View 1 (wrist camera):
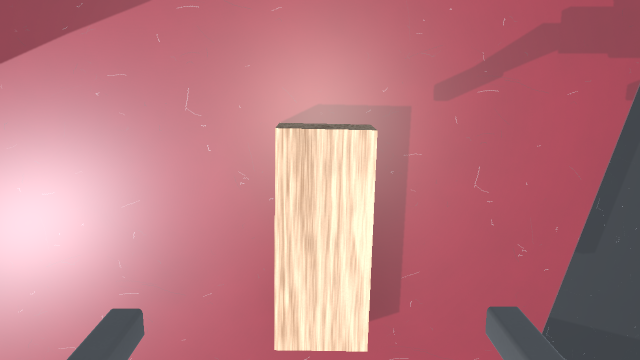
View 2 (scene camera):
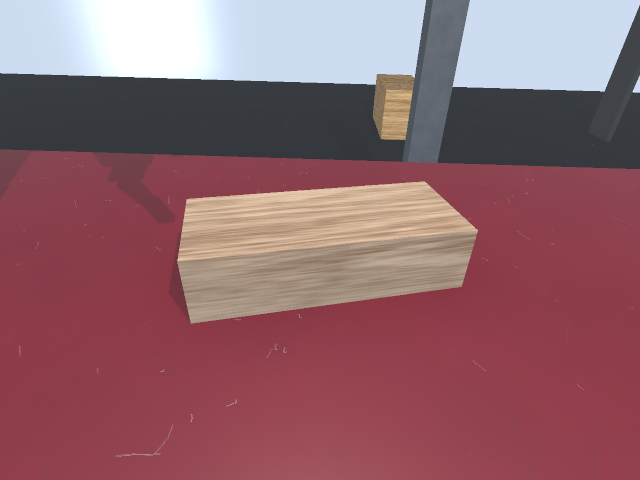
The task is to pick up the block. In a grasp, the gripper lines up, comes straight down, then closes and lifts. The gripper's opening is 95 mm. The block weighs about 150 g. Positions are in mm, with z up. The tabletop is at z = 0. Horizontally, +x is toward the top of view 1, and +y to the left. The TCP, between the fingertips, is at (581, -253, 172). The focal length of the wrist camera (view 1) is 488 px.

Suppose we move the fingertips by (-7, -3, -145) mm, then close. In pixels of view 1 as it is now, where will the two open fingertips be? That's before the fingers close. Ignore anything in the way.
(236, 210) and (403, 210)

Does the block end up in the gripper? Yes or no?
Yes

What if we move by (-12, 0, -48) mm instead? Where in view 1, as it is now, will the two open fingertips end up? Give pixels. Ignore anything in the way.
(189, 291) and (440, 289)

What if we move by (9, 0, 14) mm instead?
(121, 317) and (507, 315)

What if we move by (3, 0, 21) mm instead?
(112, 353) and (517, 350)

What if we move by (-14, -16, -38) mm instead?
(229, 305) and (491, 303)

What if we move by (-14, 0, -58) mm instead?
(196, 283) and (433, 282)

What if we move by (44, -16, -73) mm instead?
(236, 134) and (469, 134)

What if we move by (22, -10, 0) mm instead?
(175, 246) and (528, 245)
